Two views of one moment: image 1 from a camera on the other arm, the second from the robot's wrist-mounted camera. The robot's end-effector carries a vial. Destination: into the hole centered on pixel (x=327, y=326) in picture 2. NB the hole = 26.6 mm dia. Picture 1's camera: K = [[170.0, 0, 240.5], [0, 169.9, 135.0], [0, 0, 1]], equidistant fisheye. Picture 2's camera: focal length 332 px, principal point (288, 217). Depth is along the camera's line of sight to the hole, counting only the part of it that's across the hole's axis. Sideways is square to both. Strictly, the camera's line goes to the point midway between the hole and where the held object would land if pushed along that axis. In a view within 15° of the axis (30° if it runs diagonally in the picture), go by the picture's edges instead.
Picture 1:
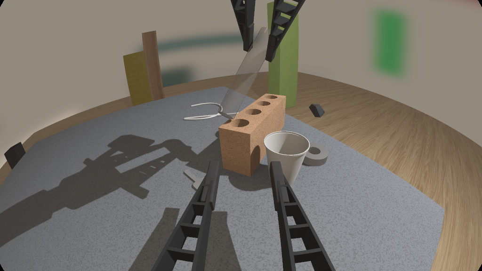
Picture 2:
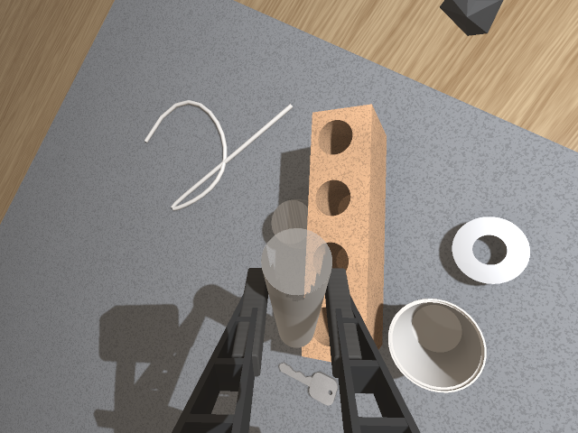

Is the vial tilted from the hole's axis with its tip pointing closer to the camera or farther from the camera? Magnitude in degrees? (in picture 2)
Farther, 30 degrees
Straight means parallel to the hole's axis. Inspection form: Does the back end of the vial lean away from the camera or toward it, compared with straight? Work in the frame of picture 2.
The back end leans 30° toward the camera.
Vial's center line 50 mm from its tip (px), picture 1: (242, 82)
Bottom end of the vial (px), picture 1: (225, 115)
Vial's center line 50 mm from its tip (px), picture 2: (296, 312)
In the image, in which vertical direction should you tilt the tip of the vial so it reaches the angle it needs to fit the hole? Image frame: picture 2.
Up
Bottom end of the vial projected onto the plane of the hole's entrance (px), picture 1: (226, 121)
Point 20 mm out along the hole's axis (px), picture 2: (318, 332)
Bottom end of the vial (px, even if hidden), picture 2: (296, 328)
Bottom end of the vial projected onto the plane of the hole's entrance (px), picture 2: (301, 326)
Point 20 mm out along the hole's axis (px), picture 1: (238, 109)
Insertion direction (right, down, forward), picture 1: [0.04, 0.87, 0.48]
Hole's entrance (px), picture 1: (239, 122)
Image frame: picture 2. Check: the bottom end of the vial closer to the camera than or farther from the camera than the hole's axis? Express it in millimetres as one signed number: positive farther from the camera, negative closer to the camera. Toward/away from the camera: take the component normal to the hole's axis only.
18.2
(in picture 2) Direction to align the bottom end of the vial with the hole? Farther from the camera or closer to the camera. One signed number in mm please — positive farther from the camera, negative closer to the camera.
-18.2
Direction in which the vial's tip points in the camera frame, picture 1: [-0.45, 0.85, 0.26]
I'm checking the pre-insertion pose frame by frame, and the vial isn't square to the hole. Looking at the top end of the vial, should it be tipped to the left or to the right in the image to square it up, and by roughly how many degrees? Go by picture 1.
To the left, about 30°
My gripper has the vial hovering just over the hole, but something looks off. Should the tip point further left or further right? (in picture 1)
Further right.
